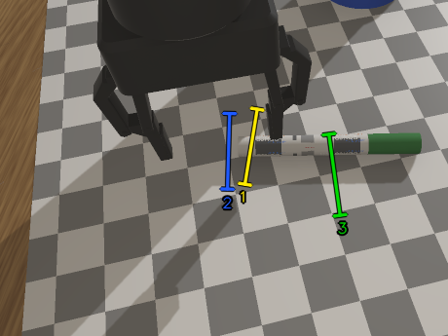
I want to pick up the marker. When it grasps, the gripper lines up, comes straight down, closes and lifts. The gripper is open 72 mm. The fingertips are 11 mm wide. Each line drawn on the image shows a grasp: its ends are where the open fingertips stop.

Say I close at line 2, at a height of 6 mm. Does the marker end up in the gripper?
No.
